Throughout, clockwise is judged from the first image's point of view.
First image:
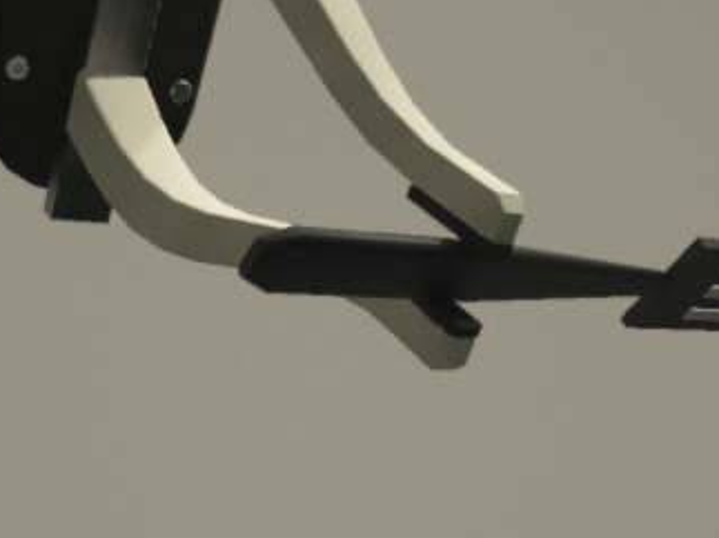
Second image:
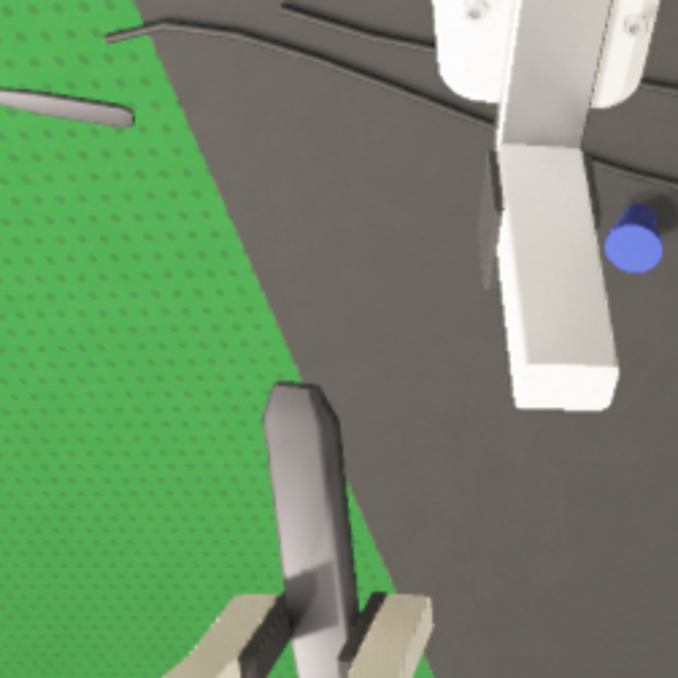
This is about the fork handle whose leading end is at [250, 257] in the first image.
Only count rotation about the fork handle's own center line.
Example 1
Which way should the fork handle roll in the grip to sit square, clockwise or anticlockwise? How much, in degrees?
Anticlockwise, 22.3°
